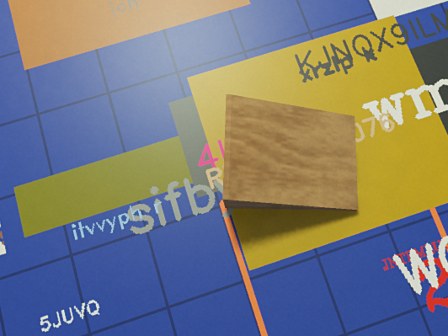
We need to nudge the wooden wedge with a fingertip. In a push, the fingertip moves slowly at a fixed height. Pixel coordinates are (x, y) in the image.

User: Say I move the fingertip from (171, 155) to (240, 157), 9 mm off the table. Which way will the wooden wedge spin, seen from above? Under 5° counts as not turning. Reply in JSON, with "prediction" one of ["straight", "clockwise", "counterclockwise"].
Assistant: {"prediction": "straight"}
